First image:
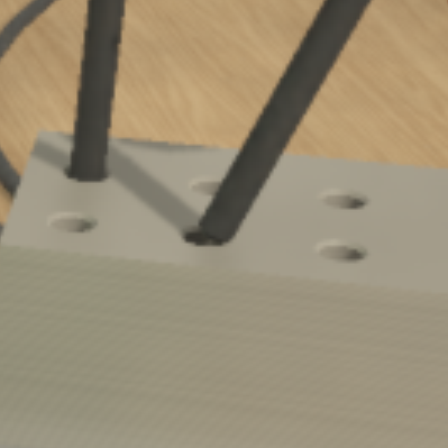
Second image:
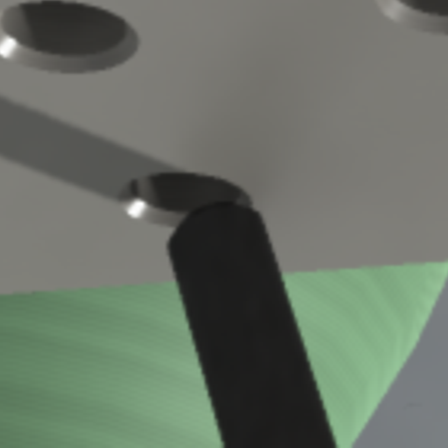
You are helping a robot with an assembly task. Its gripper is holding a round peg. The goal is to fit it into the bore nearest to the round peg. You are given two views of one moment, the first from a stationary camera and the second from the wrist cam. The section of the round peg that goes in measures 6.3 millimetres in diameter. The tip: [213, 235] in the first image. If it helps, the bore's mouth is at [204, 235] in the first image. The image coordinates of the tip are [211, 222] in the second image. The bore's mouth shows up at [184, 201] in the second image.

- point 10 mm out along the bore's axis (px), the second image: [175, 359]
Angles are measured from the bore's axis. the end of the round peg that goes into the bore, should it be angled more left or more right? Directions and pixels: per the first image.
right
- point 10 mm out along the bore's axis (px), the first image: [212, 181]
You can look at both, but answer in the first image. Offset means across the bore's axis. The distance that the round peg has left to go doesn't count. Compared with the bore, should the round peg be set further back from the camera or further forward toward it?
Further back
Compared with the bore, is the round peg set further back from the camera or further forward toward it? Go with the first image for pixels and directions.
Further forward
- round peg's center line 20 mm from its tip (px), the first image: [272, 132]
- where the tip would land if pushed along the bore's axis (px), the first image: [212, 240]
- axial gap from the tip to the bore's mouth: 1 mm
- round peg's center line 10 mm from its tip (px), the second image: [255, 364]
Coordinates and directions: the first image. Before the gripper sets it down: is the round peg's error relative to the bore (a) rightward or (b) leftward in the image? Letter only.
a
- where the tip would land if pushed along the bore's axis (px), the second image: [212, 208]
